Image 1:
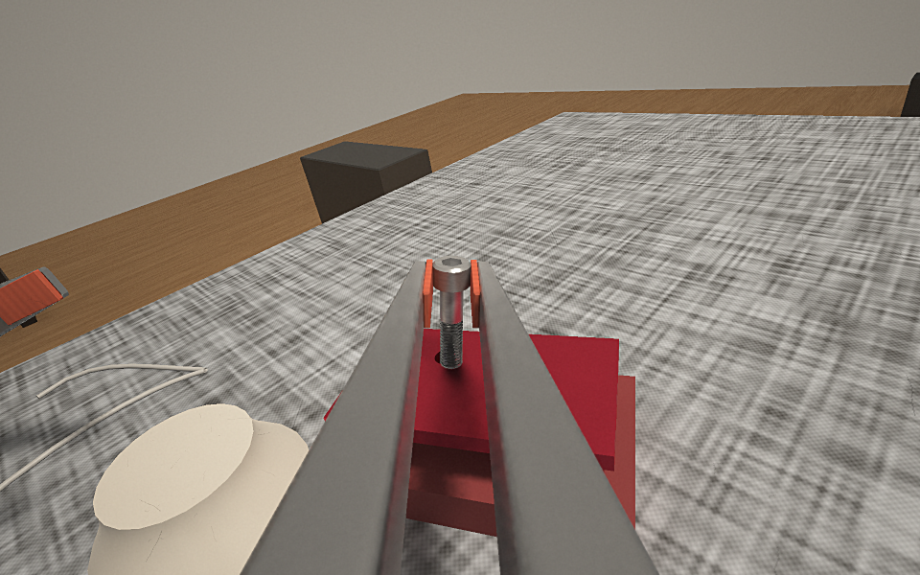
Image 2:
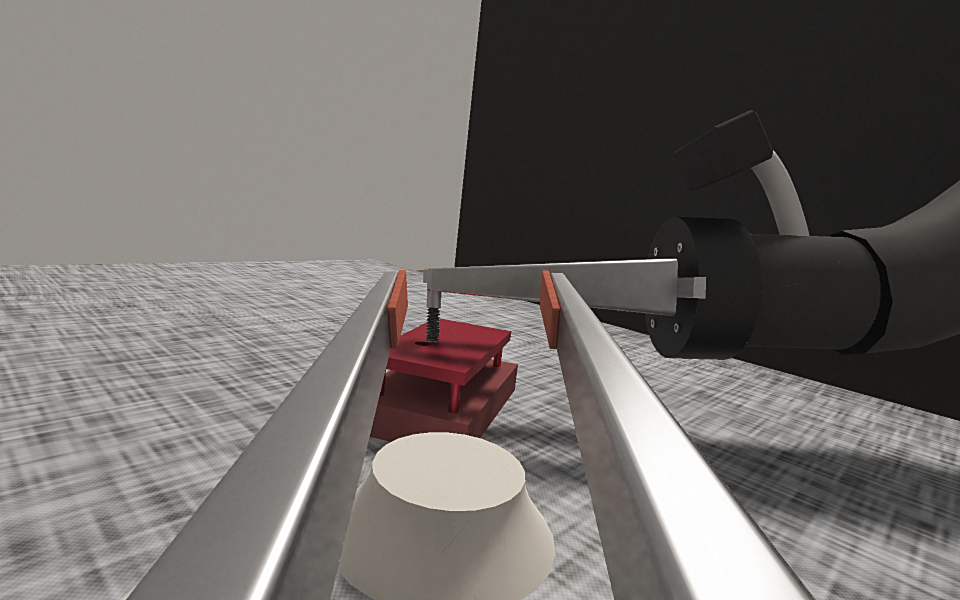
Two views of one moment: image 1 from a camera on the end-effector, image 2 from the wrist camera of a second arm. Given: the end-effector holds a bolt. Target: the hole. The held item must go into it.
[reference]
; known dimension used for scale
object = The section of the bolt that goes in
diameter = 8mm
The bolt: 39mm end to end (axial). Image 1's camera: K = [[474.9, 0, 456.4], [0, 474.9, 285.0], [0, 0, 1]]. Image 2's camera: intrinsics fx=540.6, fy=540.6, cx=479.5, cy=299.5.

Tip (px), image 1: [451, 363]
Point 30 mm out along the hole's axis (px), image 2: [427, 288]
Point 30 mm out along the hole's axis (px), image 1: [429, 287]
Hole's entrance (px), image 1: [445, 356]
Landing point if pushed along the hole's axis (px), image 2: [432, 343]
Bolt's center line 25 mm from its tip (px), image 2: [434, 295]
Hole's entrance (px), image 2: [422, 343]
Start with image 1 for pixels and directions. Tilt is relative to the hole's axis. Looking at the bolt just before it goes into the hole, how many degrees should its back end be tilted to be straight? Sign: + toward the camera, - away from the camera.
+2.6°
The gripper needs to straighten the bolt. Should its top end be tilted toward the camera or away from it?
toward
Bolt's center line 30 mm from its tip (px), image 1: [451, 288]
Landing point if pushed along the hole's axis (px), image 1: [451, 364]
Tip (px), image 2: [432, 341]
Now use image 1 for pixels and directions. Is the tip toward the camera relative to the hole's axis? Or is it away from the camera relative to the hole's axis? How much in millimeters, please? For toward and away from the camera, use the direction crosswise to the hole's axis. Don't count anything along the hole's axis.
Toward, 5.4 mm
